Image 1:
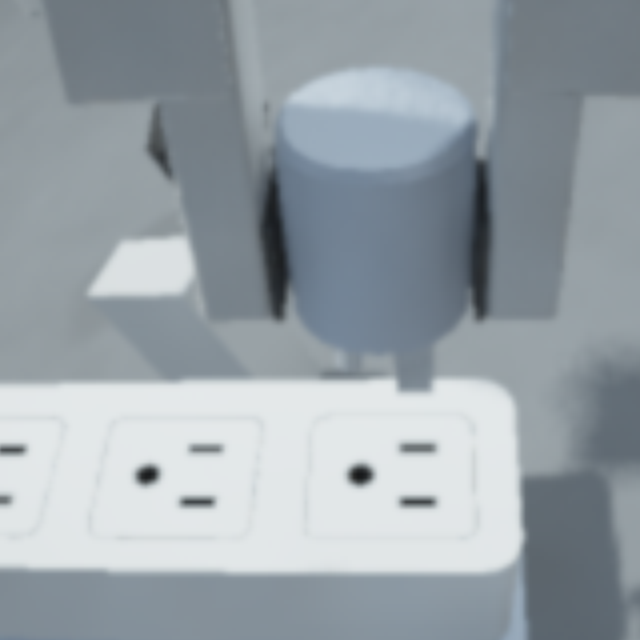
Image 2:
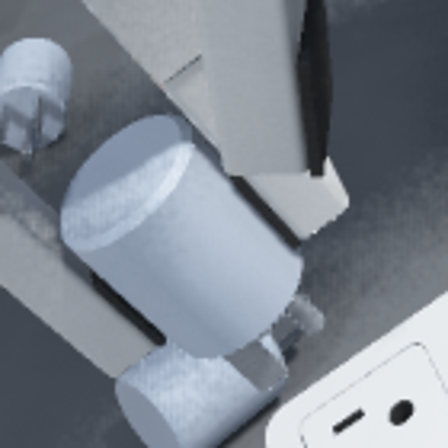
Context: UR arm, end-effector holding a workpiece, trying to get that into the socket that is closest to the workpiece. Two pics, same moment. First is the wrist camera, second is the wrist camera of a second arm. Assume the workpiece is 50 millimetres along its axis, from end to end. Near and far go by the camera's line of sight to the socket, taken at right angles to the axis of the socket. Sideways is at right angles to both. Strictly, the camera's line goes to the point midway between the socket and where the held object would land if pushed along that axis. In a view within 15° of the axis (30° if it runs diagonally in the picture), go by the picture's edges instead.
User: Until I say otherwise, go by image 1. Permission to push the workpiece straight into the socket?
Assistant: Yes. It's lined up and straight, so guide it straight in.
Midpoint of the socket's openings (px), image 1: [391, 474]
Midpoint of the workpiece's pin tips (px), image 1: [385, 363]
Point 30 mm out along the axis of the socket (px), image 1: [385, 369]
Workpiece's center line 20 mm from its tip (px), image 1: [381, 275]
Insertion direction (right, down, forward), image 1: [0.00, 0.62, 0.78]
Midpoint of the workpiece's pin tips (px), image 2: [290, 344]
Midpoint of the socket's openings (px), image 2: [377, 428]
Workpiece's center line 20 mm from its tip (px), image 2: [226, 281]
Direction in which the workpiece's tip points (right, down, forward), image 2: [0.46, 0.56, 0.69]
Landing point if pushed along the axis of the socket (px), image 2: [377, 429]
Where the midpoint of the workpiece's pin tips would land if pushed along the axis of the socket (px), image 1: [391, 474]
